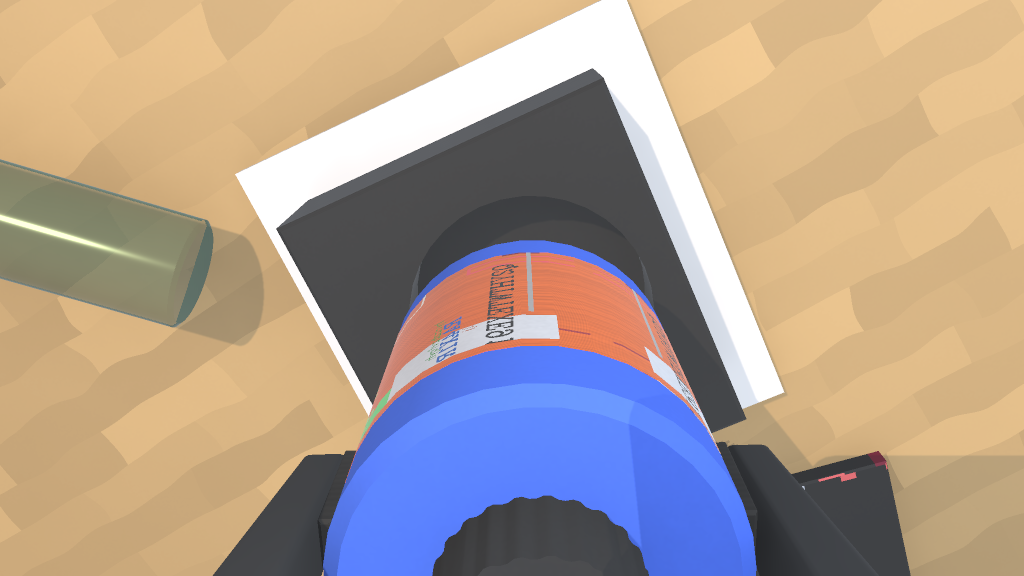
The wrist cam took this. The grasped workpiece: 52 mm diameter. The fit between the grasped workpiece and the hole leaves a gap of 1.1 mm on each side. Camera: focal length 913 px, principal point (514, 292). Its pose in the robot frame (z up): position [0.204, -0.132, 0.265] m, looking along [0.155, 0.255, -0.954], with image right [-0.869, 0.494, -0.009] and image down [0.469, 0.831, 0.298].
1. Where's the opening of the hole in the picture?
(531, 316)

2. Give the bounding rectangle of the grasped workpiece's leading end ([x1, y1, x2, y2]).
[405, 248, 656, 482]

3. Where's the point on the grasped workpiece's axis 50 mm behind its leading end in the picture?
(536, 507)

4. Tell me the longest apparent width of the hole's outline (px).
244 px

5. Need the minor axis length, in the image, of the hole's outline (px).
229 px

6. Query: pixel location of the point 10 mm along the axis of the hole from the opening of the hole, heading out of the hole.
(531, 331)

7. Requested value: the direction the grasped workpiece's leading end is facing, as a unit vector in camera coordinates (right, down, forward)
[0.00, -0.30, 0.95]

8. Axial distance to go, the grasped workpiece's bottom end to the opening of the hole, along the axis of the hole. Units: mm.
30.0 mm

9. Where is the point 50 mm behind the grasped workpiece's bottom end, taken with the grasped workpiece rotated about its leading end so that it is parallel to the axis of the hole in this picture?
(533, 507)

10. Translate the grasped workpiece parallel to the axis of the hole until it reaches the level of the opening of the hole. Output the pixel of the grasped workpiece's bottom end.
(529, 318)

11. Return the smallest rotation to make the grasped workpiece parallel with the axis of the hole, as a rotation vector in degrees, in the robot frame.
[0, 0, 0]

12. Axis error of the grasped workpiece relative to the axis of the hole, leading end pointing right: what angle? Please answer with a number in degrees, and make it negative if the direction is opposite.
0

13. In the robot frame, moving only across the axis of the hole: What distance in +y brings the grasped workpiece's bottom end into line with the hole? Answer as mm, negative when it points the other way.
-0.3

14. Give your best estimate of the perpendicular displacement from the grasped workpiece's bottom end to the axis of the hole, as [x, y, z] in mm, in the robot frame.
[-0.6, -0.3, 0.0]

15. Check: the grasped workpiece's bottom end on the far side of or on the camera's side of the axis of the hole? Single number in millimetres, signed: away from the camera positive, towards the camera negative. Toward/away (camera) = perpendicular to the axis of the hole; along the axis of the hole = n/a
+0.6
